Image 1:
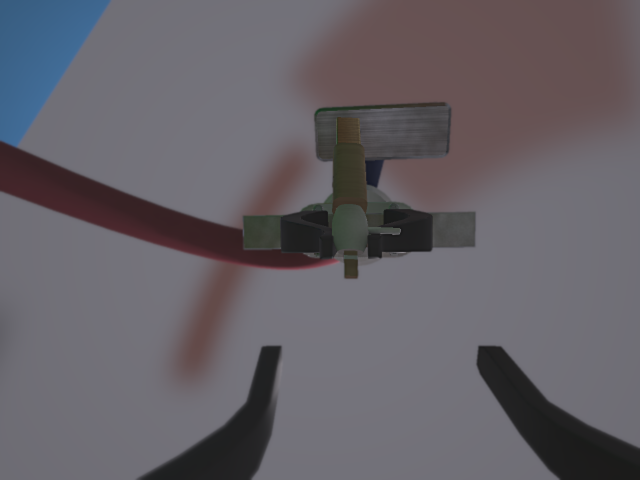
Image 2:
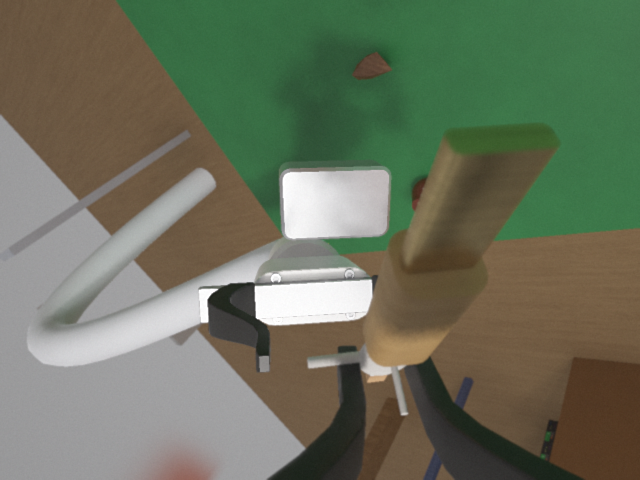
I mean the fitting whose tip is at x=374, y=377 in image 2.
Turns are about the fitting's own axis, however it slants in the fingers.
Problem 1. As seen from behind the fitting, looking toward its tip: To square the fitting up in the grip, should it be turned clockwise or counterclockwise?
clockwise
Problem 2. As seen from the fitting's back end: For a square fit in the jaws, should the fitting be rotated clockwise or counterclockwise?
clockwise
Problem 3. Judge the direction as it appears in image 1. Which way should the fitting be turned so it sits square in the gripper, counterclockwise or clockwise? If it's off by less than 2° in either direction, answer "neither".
counterclockwise
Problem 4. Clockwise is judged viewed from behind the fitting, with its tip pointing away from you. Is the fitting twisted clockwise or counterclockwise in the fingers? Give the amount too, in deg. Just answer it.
7° counterclockwise
